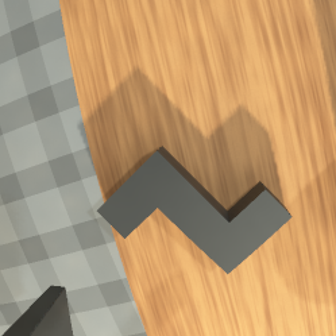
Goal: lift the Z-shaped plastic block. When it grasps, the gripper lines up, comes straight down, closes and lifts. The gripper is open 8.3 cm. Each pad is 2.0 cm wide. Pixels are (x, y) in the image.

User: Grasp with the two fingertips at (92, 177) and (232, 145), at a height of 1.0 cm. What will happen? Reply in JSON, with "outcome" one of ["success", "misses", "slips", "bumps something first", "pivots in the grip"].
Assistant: {"outcome": "slips"}
